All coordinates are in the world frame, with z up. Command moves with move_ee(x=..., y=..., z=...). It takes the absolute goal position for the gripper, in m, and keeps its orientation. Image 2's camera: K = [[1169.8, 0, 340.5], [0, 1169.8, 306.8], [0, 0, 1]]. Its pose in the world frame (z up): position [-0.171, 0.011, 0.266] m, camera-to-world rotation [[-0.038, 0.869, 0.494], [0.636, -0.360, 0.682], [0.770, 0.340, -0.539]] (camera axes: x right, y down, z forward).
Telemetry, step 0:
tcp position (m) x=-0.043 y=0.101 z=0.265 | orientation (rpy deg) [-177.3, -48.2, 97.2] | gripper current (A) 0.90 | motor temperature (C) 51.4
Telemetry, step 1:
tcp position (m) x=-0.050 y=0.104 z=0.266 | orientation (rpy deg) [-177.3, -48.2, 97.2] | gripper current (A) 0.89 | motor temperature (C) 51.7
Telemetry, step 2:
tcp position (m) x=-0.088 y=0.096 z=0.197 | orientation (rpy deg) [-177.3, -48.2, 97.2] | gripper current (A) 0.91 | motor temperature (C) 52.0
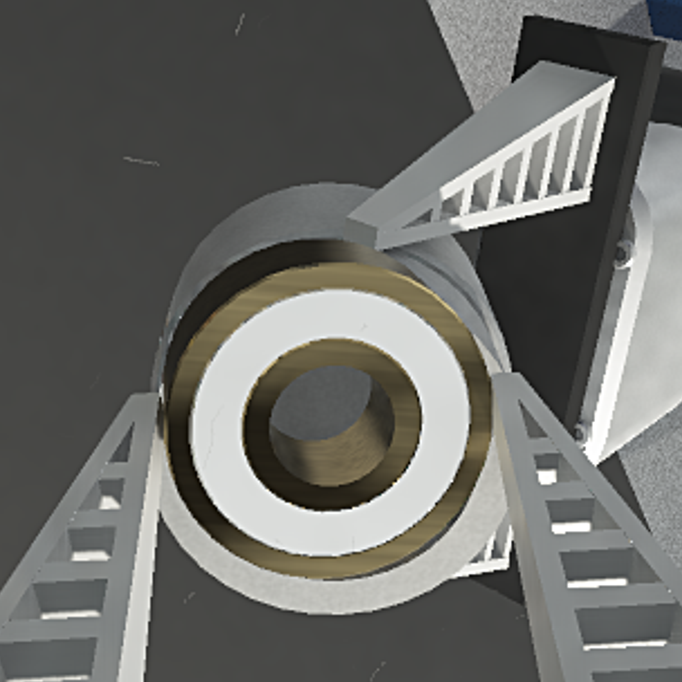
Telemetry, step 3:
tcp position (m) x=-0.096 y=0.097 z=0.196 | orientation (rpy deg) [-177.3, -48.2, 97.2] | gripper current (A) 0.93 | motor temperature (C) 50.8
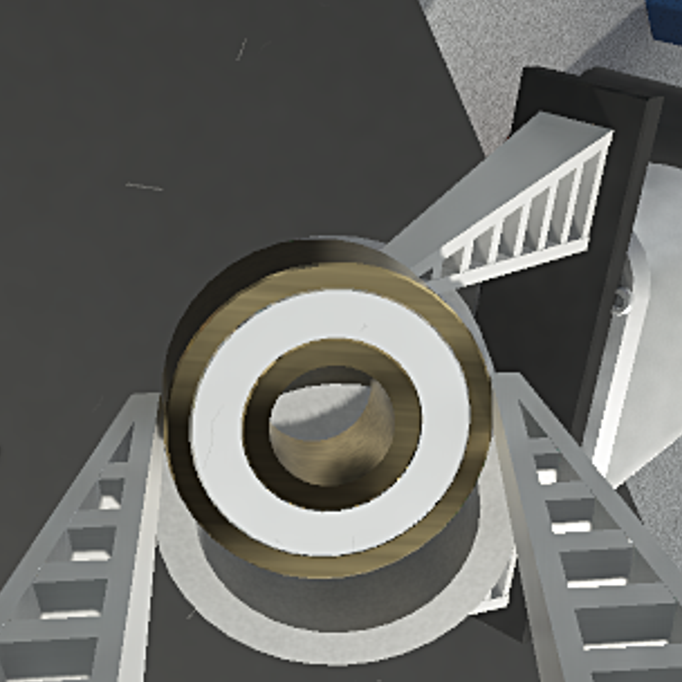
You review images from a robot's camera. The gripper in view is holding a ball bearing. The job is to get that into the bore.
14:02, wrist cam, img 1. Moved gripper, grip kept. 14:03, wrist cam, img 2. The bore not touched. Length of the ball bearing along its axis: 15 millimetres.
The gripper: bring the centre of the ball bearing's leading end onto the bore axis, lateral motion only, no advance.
move_ee(x=-0.076, y=0.097, z=0.201)

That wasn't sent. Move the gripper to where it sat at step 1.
move_ee(x=-0.050, y=0.104, z=0.266)

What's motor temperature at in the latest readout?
50.8 C

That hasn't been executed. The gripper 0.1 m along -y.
move_ee(x=-0.096, y=-0.003, z=0.196)
